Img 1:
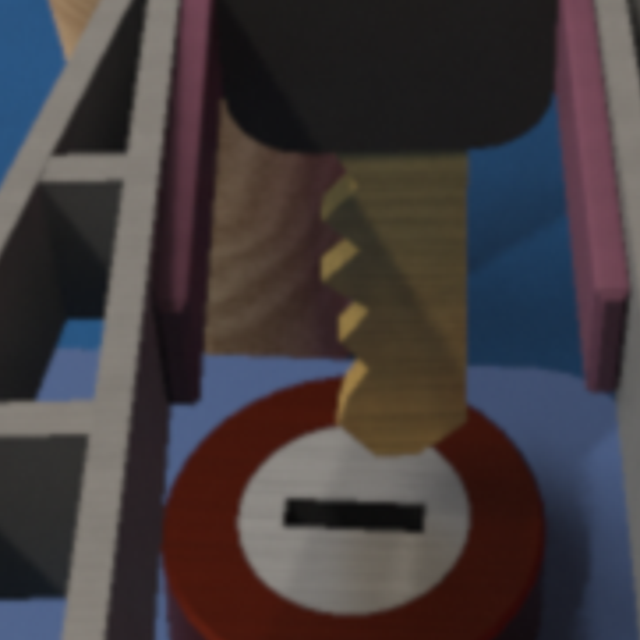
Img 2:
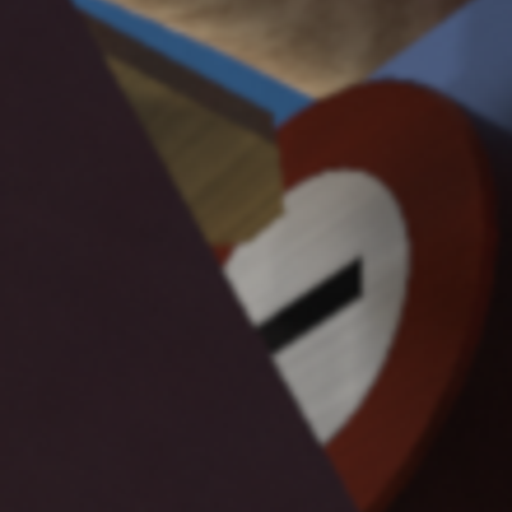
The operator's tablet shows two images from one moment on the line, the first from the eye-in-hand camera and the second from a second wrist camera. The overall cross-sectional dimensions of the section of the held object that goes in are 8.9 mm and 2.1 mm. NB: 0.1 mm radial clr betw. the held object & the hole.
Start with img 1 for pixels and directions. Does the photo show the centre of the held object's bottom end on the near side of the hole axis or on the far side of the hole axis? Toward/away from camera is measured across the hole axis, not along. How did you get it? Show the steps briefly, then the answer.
Img 1: tip at (396, 443), hole at (354, 515)
Img 2: tip at (264, 211), hole at (295, 320)
Let g be the gap along the axis, d the offset away from img 1's camera, and s the offset to the right in img 1
s ≈ 2.8 mm
In img 1 it looks 4.3 mm out along the axis: 0.64 g + 0.77 d - 0.01 s = 4.3
In img 2 it looks -3.7 mm across the axis (down is positive): -0.65 d - 0.76 s = -3.7
Solving: g = 3.9 mm, d = 2.4 mm
=> Far side
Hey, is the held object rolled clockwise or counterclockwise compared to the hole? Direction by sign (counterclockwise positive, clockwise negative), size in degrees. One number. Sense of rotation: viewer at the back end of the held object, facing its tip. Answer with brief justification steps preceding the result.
Across its tip, its midline runs from (375, 444) to (417, 442)
Matched to the hole, that would run from (375, 442) to (416, 444)
So it's rolled about 5° counterclockwise
=> 5
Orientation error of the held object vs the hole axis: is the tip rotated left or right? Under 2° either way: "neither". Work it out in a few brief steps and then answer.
Tip at (396, 443)
30 mm back along its center line: (389, 79)
If it were straight, that would be at (397, 75)
The difference has a component of 8.4 px left
At about 17.54 px/mm, that's 8.4 / 17.54 = 0.5 mm
Its back end leans asin(0.5 / 30) = 1° that way, so its tip points right
=> neither
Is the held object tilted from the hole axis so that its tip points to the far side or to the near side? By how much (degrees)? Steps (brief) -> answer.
If it were straight, the held object would be seen about 42° from end-on
It's seen about 41° from end-on
Its back end leans 42 - 41 = 1° to the near side, so its tip points to the far side
=> Far side, 1°
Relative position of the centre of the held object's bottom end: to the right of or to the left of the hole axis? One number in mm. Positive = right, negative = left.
2.8
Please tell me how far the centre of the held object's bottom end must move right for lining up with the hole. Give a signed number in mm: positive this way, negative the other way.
-2.8
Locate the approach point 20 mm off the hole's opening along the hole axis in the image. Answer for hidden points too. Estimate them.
(351, 287)
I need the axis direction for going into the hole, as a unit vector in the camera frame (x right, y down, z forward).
[-0.02, 0.86, 0.52]
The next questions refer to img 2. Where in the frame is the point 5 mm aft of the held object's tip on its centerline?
(177, 165)
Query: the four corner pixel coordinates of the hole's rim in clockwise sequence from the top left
(230, 343), (362, 253), (365, 297), (230, 385)
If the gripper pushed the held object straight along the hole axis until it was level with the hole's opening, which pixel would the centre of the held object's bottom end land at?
(330, 248)
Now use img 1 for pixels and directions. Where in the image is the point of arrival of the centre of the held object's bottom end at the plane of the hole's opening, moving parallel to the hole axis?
(396, 484)
